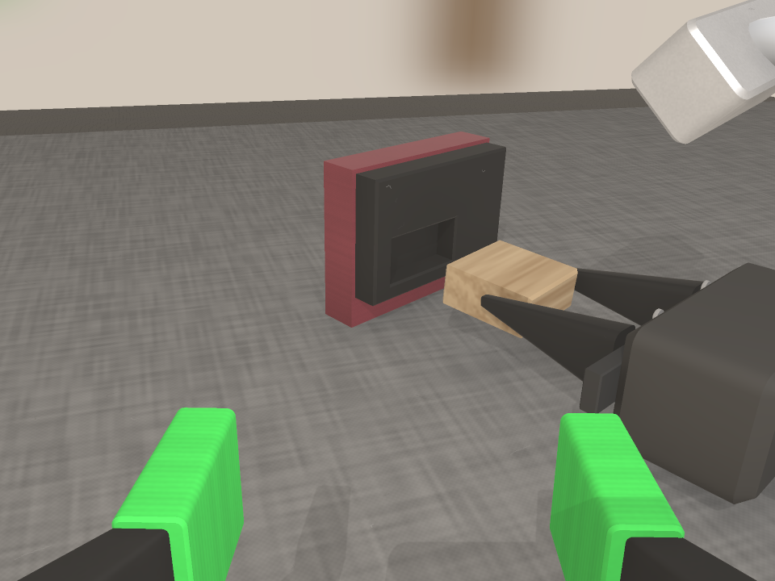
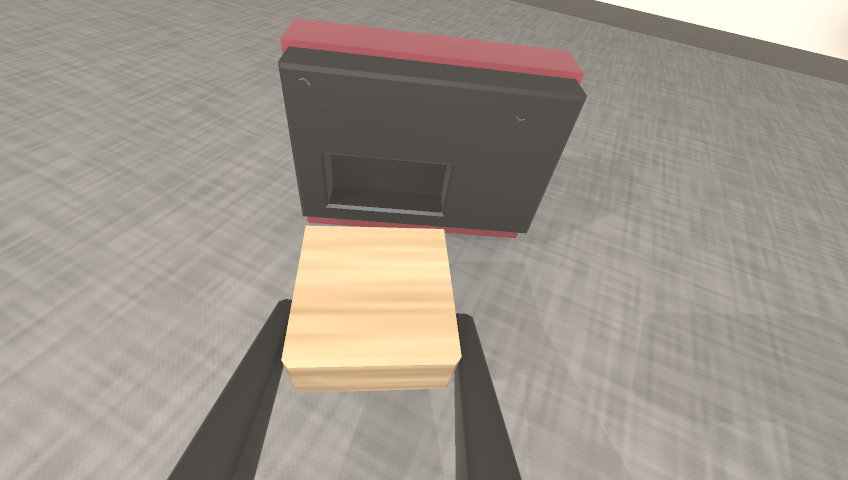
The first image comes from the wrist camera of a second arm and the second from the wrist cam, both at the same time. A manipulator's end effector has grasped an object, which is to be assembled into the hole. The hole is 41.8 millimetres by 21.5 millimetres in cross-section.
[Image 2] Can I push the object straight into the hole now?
No. Swing the object's back end 4° left and 3° toward the camera, pivoting on its leading end. Shift the object 2 mm right. Then push it straight in.
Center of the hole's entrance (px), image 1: (424, 250)
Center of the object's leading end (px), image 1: (469, 269)
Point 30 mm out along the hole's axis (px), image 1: (477, 270)
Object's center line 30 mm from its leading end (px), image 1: (530, 294)
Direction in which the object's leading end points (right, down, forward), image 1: [-0.75, -0.35, 0.56]
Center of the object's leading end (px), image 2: (376, 244)
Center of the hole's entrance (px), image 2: (387, 187)
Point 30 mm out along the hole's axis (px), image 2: (380, 251)
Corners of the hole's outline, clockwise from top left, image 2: (323, 155), (451, 166), (442, 214), (328, 205)
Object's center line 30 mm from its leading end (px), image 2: (374, 338)
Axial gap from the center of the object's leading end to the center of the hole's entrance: 27 mm
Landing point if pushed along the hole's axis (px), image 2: (382, 186)
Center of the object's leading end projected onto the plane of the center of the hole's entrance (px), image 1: (422, 251)
